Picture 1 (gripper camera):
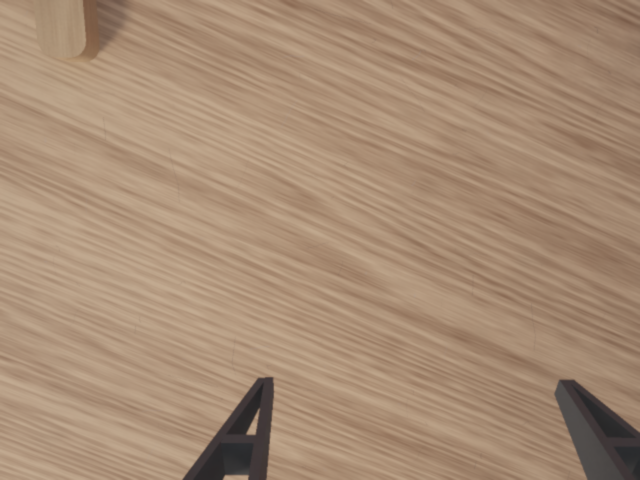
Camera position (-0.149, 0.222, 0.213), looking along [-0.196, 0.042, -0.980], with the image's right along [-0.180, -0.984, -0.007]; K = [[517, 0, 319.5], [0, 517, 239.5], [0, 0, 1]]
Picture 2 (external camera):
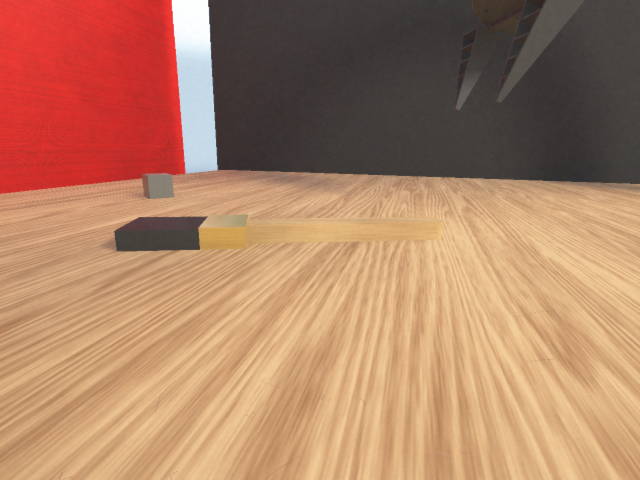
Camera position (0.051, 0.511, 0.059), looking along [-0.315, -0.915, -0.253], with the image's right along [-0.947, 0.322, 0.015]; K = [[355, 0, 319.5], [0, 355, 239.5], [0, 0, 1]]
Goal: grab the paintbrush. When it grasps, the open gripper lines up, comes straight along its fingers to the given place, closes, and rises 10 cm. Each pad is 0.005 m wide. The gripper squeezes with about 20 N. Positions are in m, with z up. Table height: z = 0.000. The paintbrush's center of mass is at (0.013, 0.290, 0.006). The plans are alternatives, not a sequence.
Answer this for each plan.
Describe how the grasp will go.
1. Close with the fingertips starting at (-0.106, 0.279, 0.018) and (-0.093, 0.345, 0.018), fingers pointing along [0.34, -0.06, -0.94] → The fingers miss it, and close on air.
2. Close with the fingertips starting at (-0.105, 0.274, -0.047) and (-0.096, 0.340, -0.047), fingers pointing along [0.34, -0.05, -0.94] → A finger hits the table on the way in.
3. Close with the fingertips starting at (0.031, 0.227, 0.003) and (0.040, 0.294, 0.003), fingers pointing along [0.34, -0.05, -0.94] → A finger hits the paintbrush on the way in.
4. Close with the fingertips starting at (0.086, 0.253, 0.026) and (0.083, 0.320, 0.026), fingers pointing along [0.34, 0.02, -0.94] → The fingers miss it, and close on air.
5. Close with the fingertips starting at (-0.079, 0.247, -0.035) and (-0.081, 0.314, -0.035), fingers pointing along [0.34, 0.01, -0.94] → A finger hits the paintbrush on the way in.
